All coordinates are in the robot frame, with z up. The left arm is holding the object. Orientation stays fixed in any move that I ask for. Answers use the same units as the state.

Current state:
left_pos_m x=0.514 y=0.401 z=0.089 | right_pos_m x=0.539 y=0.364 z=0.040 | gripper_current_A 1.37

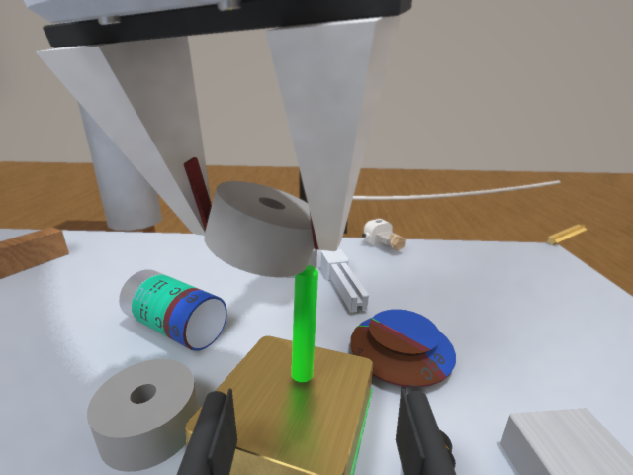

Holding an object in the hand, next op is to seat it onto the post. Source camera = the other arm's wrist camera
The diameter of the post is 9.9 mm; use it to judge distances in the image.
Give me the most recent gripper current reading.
1.37 A
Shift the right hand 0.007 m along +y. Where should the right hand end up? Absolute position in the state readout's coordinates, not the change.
x=0.539 y=0.371 z=0.040
